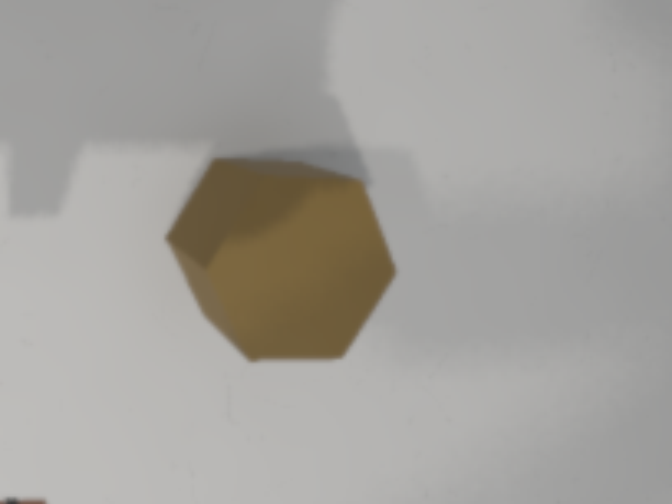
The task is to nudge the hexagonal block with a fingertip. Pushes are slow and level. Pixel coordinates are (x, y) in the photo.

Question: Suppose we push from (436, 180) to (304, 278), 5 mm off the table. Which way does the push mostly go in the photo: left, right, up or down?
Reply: left

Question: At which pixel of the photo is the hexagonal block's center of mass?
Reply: (277, 253)

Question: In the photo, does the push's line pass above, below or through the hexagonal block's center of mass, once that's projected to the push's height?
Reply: Below it

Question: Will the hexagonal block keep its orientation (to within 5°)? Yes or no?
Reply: No
